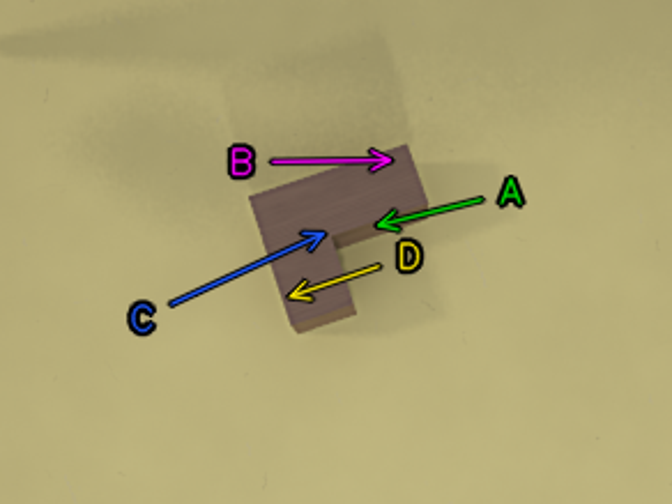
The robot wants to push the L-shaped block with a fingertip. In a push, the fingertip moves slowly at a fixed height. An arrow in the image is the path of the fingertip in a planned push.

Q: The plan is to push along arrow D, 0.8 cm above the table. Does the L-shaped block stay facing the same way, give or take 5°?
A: No.

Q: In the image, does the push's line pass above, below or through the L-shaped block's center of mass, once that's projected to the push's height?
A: Below it
